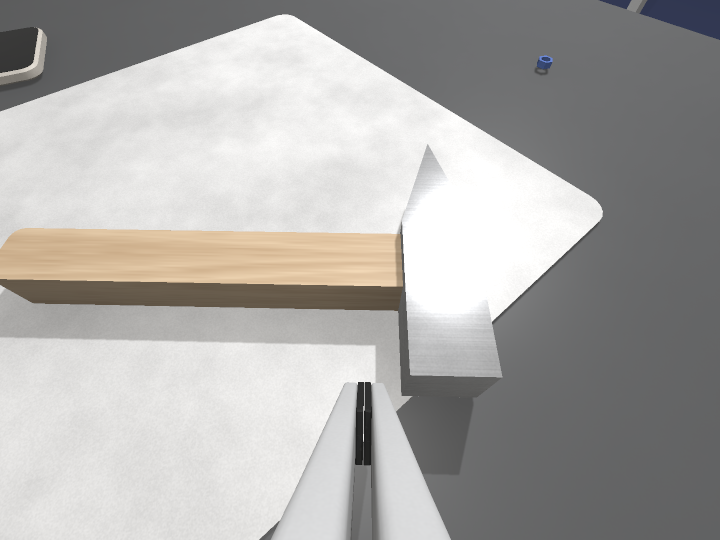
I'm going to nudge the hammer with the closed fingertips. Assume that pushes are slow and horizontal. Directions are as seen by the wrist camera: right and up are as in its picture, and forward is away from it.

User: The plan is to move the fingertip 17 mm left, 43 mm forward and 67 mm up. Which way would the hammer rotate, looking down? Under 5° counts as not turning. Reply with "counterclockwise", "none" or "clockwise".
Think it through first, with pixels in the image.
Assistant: The push goes from [364, 404] to [326, 227].
In the image, it goes mostly up.
The center of mass is at [413, 276].
The push's line passes left of the center of mass.
Pushing up, left of the center of mass, turns it clockwise.
Answer: clockwise

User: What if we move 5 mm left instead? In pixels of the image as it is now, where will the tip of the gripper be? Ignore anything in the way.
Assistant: [349, 404]

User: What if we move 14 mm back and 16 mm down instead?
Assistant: [364, 473]
